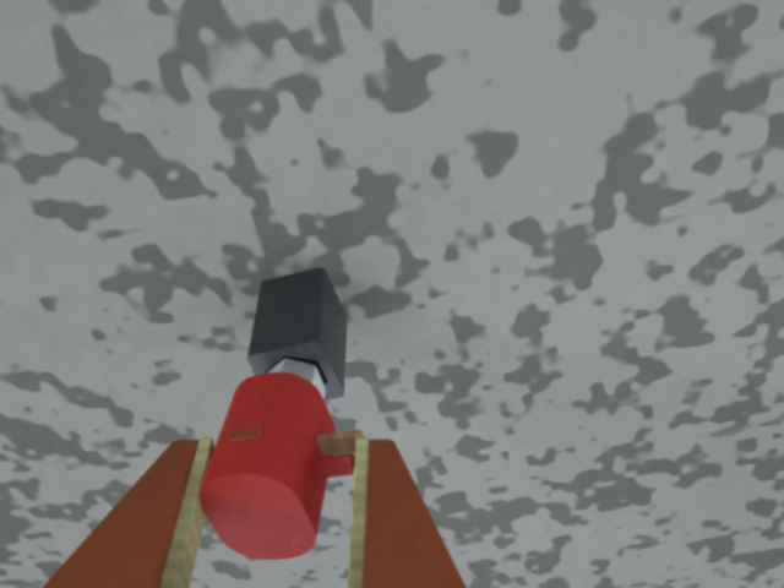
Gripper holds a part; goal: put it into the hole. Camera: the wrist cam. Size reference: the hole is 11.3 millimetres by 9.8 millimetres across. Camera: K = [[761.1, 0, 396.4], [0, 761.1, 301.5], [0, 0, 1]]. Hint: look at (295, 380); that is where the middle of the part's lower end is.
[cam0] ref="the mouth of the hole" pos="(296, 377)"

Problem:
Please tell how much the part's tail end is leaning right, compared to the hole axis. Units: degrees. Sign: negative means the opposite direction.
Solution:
-6

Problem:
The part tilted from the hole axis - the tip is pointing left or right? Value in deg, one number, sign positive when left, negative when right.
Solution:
-6

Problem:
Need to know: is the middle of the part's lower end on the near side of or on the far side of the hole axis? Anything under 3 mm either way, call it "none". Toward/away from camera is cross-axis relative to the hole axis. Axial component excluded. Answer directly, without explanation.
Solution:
none

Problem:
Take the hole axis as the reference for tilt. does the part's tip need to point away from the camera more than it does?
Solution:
no
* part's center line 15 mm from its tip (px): (278, 444)
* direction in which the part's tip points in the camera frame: [0.08, -0.60, 0.80]
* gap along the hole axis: 0.8 mm
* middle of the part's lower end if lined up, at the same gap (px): (296, 380)
